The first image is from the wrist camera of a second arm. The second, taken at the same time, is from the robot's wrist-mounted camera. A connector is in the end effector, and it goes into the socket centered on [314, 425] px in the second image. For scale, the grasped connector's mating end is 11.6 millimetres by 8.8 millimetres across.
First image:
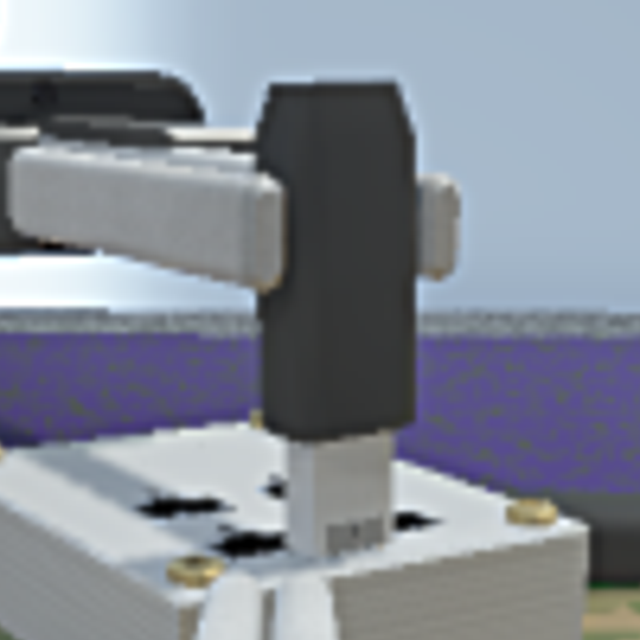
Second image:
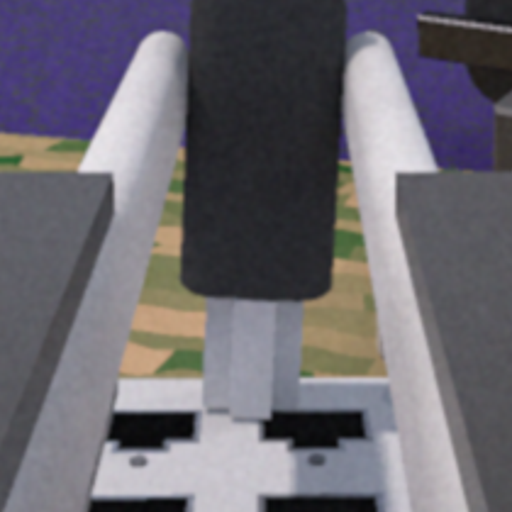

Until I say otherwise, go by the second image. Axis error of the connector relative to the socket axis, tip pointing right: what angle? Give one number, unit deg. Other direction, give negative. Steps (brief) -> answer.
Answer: Tip at [250, 397]
30 mm back along its center line: [261, 162]
If it were straight, that would be at [249, 161]
The difference has a component of 12.1 px right
At about 8.36 px/mm, that's 12.1 / 8.36 = 1.4 mm
Its back end leans asin(1.4 / 30) = 3° that way, so its tip points left
So: -3
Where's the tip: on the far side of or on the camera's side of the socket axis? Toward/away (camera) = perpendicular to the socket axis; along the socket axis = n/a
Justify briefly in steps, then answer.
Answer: The second image: tip at [250, 397], socket at [314, 425]
The first image: tip at [340, 546], socket at [260, 545]
Let g be the gap along the axis, d the offset away from the second image's camera, and s the offset to the right in the second image
s ≈ -7.7 mm
In the second image it looks 3.1 mm out along the axis: 0.89 g + 0.45 d + 0.01 s = 3.1
In the first image it looks 0.1 mm out along the axis: 0.96 g - 0.25 d - 0.15 s = 0.1
Solving: g = 0.5 mm, d = 6.1 mm
So: far side
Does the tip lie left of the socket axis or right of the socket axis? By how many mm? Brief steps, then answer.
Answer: Tip at [250, 397], socket at [314, 425]
Gap along the axis ≈ 0.4 mm
Pushed straight in, it lands at [250, 401]
Its miss has a component of 63.7 px left
Scale that way ≈ 8.29 px/mm
Offset = 63.7 / 8.29 = 7.7 mm
So: left, 7.7 mm
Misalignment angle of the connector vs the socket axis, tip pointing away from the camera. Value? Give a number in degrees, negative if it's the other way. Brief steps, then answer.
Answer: If it were straight, the connector would be seen about 64° from end-on
It's seen about 63° from end-on
Its back end leans 64 - 63 = 1° towards the camera, so its tip points away from the camera
So: 1
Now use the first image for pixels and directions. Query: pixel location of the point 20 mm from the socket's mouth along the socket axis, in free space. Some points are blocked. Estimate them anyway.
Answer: [263, 386]
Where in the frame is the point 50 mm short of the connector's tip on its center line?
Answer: [334, 130]
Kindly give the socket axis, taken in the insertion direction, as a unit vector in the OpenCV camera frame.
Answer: [-0.02, 0.97, 0.26]
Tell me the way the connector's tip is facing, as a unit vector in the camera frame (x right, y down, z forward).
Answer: [0.02, 0.96, 0.27]
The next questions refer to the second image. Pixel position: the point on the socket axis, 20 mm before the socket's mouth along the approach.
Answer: [314, 263]
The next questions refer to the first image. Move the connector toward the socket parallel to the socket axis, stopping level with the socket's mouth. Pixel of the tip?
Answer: [339, 549]
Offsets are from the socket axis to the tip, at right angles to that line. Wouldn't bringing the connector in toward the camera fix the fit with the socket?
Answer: No
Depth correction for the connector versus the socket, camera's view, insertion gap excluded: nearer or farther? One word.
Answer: farther
